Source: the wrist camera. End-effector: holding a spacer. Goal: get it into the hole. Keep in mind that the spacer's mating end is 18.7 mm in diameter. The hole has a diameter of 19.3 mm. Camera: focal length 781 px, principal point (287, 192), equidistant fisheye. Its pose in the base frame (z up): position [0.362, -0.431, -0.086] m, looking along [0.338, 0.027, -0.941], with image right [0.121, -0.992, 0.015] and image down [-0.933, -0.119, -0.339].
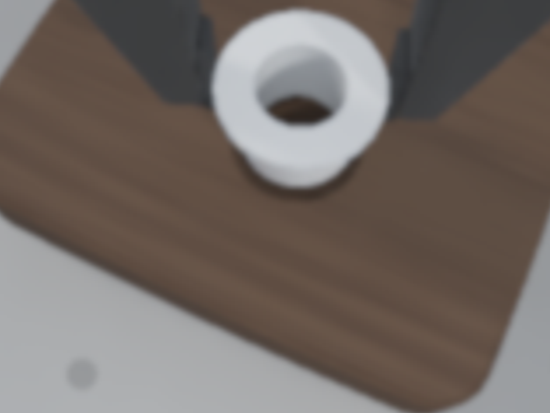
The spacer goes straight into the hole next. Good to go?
Yes. It's lined up and straight, so slide it straight in.

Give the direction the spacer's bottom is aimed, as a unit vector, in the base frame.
[0.00, 0.00, -1.00]

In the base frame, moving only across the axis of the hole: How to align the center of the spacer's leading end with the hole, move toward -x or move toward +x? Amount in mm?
-x, 0.1 mm
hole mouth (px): (297, 138)
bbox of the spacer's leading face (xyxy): [241, 82, 354, 185]
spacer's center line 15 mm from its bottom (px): (300, 90)
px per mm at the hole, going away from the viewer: 5.5
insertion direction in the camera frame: [-0.01, 0.34, 0.94]
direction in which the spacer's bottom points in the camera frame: [-0.02, 0.34, 0.94]
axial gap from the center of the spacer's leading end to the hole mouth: 2.1 mm
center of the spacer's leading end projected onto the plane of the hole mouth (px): (297, 137)
